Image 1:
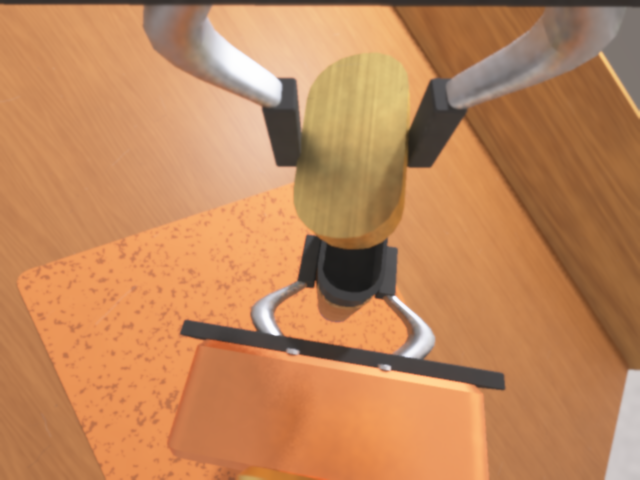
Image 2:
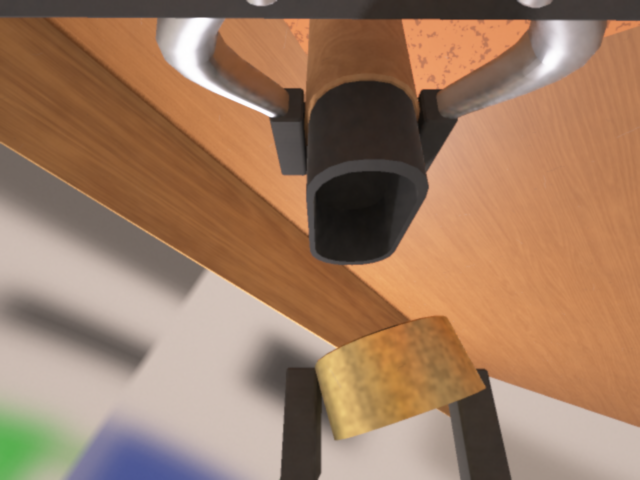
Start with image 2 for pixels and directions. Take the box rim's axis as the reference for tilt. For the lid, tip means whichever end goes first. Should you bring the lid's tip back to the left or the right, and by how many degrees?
The right, 18°

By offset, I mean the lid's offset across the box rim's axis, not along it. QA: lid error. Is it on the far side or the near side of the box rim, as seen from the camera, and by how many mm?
Far side, 13.0 mm

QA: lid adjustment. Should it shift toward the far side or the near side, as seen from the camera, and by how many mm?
Near side, 13.0 mm

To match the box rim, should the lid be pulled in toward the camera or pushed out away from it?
Pulled in

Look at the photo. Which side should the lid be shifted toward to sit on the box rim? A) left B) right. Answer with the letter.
A

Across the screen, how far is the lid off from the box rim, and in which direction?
1.8 mm to the right

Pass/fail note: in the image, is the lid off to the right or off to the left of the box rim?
Off to the right

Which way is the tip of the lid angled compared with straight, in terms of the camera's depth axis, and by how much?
Away from the camera, 4°
